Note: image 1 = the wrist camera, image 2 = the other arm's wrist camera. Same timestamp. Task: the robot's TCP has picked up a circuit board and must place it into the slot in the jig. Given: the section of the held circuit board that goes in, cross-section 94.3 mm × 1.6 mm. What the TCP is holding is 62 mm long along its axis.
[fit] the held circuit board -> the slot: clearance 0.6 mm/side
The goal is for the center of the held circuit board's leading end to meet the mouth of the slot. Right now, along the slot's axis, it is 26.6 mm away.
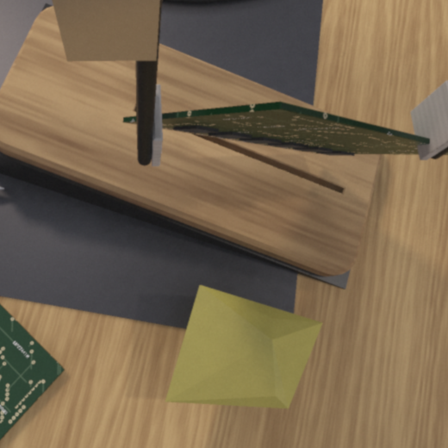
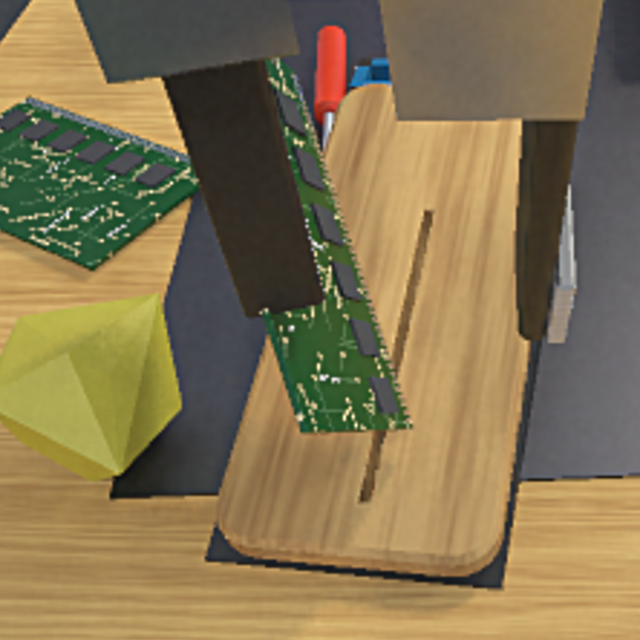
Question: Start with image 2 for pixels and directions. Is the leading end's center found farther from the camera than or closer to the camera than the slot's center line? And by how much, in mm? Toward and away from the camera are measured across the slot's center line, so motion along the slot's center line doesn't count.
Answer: Farther, 11.4 mm

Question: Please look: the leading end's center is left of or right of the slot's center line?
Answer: Left

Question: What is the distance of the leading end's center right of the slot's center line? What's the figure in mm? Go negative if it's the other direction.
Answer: -5.9

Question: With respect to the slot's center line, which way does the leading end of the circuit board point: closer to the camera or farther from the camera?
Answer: Farther

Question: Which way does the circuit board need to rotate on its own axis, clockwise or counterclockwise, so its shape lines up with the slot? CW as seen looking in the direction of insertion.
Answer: Clockwise

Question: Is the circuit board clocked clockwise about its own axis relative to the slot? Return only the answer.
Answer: No

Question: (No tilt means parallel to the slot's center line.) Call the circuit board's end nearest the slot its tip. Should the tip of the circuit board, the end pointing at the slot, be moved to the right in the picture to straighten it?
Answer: No
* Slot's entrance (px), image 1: [240, 149]
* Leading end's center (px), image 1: [234, 138]
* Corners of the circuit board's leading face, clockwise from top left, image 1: [129, 118], [311, 149], [311, 153], [129, 123]
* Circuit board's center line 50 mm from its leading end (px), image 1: [360, 135]
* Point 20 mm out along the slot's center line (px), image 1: [256, 130]
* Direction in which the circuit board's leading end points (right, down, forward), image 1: [-0.58, -0.11, 0.81]
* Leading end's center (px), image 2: [351, 249]
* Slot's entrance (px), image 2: [399, 343]
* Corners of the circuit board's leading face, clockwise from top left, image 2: [292, 82], [298, 80], [411, 418], [405, 420]
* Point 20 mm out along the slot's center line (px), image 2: [387, 295]
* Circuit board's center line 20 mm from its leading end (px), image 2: [318, 235]
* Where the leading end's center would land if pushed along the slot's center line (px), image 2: [369, 315]
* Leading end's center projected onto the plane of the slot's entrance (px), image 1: [215, 162]

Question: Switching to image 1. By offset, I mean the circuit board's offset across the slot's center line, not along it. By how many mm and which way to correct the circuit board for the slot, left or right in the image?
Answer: 11.1 mm right
